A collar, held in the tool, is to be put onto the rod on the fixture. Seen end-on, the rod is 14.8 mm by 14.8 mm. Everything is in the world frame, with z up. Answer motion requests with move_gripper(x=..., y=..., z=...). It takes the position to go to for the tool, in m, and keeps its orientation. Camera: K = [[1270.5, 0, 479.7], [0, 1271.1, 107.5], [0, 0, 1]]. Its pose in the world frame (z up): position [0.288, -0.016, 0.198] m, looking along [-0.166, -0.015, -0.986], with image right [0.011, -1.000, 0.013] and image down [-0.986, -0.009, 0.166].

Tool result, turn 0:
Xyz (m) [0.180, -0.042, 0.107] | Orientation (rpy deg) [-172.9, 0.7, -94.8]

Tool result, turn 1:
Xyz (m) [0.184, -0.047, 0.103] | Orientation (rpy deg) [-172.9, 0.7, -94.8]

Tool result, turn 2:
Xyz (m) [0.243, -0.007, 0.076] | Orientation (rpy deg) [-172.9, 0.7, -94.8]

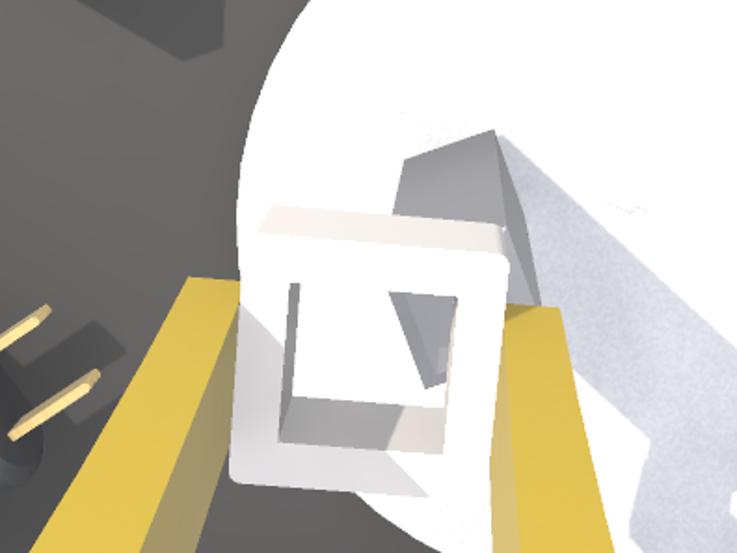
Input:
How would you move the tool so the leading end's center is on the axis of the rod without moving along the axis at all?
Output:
move_gripper(x=0.242, y=-0.016, z=0.076)
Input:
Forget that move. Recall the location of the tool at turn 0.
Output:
[0.180, -0.042, 0.107]
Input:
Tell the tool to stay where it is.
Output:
move_gripper(x=0.243, y=-0.007, z=0.076)
